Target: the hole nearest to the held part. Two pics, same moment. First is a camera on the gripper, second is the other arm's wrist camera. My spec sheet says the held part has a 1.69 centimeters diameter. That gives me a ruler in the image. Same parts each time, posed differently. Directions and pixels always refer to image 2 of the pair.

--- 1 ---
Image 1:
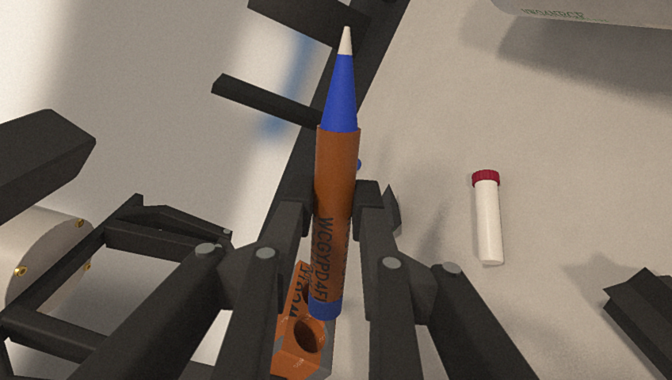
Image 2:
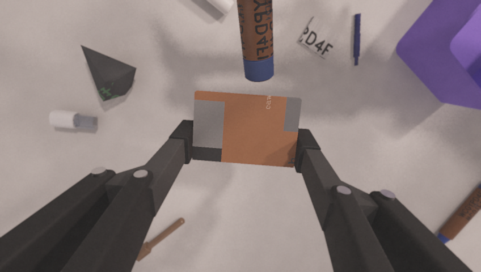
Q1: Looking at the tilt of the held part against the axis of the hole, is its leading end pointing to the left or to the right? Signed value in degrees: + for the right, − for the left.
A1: 7

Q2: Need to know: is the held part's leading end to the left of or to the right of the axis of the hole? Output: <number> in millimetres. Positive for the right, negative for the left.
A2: -7.7

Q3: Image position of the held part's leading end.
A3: (259, 76)

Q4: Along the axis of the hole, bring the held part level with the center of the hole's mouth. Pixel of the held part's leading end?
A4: (257, 95)

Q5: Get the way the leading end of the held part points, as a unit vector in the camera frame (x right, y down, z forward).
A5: [0.12, 0.77, 0.63]

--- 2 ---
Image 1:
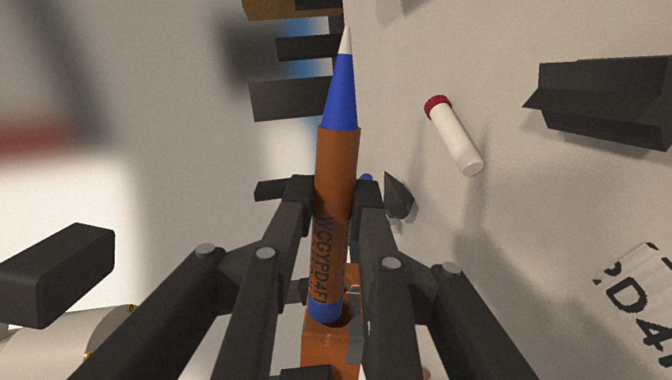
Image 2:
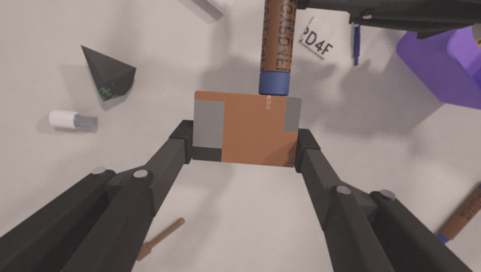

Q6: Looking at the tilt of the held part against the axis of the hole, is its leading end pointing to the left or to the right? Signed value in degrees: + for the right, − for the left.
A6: 1

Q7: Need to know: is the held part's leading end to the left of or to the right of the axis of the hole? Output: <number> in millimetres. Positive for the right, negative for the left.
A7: 1.2

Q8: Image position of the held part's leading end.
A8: (273, 95)

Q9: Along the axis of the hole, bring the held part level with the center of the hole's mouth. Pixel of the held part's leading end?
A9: (273, 96)

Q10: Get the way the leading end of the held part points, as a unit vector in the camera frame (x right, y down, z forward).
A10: [-0.06, 0.98, 0.17]
